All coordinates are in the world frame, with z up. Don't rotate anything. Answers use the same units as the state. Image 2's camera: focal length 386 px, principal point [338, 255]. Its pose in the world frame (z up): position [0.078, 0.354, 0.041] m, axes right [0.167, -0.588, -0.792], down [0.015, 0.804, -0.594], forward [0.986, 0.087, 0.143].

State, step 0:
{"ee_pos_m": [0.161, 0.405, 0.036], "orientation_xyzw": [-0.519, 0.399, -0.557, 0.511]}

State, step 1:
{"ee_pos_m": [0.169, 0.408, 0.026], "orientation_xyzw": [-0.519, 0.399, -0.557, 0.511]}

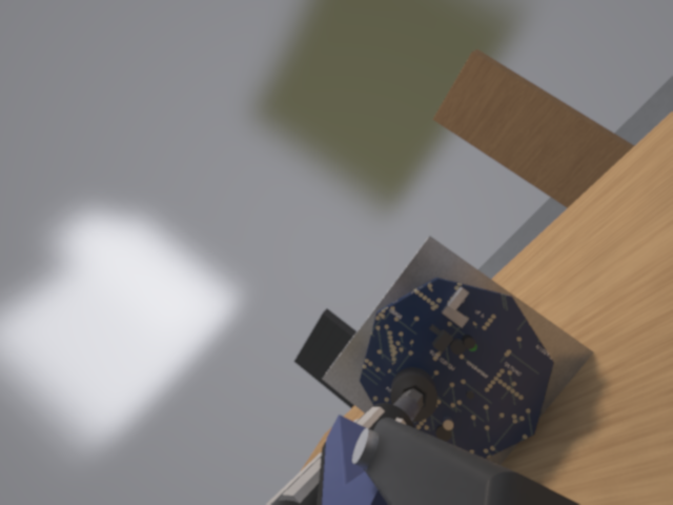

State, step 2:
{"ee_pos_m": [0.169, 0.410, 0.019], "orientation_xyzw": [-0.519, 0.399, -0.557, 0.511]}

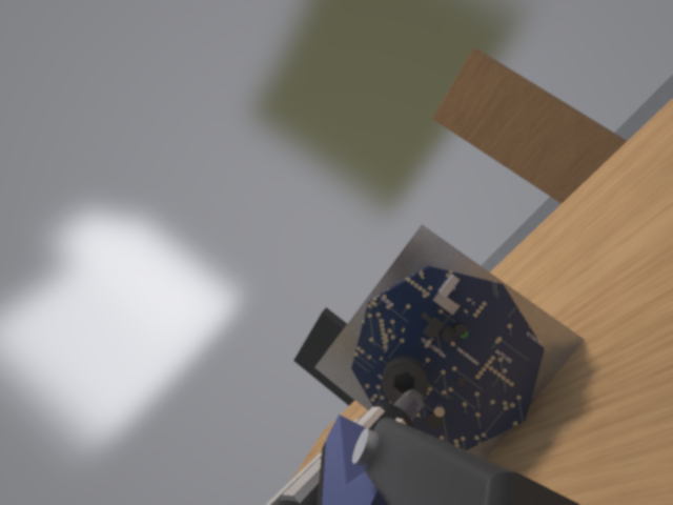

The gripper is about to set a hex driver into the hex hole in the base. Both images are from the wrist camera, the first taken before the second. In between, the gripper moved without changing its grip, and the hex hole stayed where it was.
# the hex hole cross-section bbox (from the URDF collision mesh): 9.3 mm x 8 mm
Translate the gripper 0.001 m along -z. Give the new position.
[0.169, 0.410, 0.018]
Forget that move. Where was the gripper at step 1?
[0.169, 0.408, 0.026]
